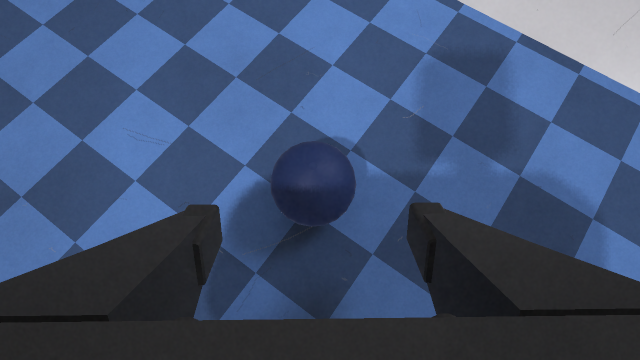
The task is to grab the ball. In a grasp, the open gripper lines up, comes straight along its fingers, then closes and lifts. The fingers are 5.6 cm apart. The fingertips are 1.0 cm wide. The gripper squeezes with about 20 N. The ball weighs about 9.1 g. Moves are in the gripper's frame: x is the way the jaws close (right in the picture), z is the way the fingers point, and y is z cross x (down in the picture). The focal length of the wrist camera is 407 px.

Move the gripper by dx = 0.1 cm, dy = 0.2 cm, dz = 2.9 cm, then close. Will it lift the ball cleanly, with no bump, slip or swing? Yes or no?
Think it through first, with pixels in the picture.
Open fingertips: (241, 188) and (393, 187)
Their height above the table: 1.2 cm
Way in: clear.
The fingers overlap it by 1.7 cm from their tips.
Width at the pads: 3.0 cm
Once gripped, the pads press on it head-on.
Weight: about 9.1 g
Center of mass: (313, 183)
The pads can hold that.
Answer: Yes

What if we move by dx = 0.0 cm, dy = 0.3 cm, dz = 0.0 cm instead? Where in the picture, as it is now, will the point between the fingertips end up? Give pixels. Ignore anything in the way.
(314, 231)

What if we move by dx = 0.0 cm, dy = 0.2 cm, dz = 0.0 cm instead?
(313, 228)
